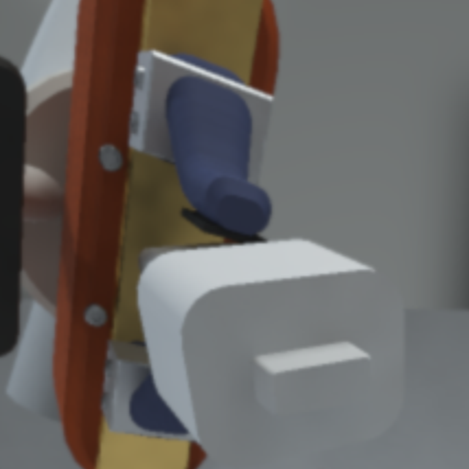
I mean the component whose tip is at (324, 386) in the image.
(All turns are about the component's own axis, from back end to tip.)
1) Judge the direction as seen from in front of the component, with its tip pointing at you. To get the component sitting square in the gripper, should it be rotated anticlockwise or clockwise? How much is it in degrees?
18 degrees clockwise

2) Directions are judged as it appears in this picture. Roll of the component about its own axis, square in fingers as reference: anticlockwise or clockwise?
Anticlockwise
